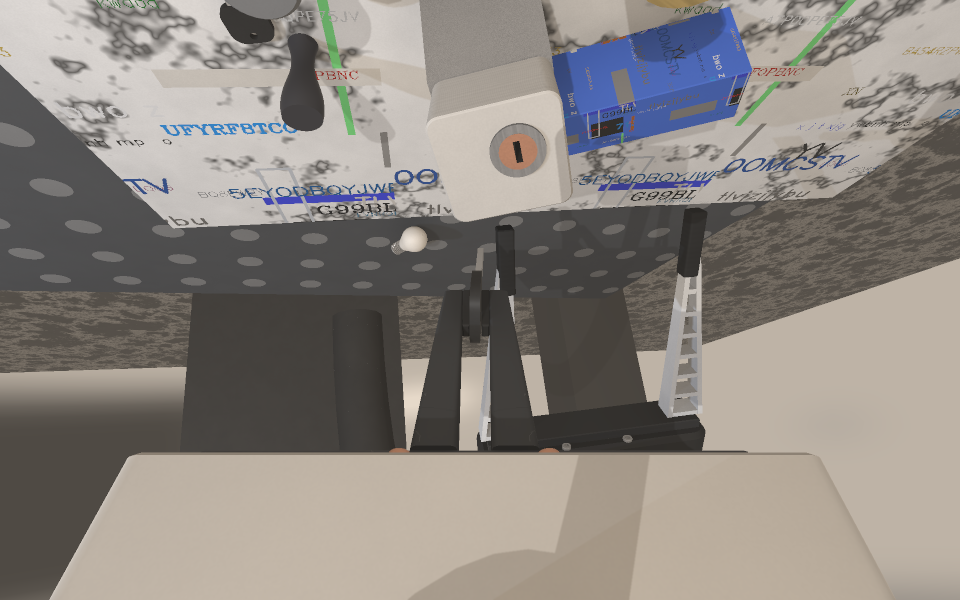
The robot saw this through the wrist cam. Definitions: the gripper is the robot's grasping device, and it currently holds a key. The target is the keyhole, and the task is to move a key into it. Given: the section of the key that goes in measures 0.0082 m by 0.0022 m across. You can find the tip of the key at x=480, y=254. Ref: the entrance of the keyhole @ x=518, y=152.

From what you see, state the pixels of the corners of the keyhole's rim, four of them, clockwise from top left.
x=512, y=142, x=519, y=140, x=523, y=161, x=516, y=163
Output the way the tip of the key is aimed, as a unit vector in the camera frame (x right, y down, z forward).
[0.04, -0.49, 0.87]
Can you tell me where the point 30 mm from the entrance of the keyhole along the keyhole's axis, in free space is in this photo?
x=523, y=196
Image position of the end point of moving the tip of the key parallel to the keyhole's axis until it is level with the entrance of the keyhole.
x=480, y=235
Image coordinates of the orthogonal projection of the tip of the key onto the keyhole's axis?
x=520, y=169
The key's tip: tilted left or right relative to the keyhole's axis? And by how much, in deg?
right, 1°
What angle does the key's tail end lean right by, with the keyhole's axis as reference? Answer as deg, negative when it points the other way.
-1
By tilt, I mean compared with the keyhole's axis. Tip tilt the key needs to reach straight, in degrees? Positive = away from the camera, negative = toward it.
-15°
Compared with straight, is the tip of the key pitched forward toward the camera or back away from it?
The tip is pitched back away from the camera.
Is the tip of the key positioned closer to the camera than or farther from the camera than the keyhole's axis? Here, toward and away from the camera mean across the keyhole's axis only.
farther
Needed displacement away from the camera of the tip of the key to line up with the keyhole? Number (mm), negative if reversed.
-37
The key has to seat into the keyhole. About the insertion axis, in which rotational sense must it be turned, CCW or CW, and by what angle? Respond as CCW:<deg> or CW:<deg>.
CCW:14
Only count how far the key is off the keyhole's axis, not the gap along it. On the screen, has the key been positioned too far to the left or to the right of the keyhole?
It has been positioned too far to the left.
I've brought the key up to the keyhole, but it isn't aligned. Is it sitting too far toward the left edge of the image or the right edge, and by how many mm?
The left edge, 16 mm
